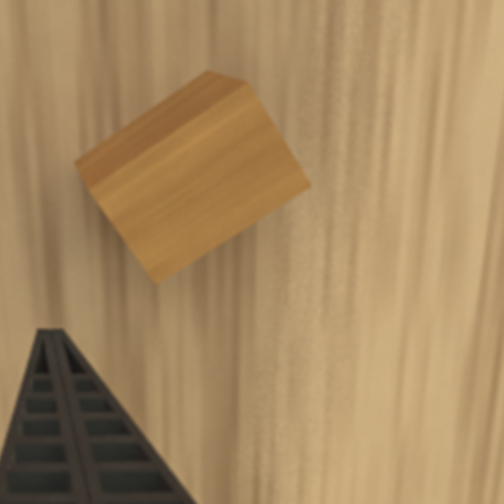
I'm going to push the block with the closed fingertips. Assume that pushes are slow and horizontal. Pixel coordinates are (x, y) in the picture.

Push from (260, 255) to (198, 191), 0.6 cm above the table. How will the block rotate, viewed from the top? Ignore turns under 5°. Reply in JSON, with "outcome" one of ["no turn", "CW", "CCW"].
{"outcome": "no turn"}
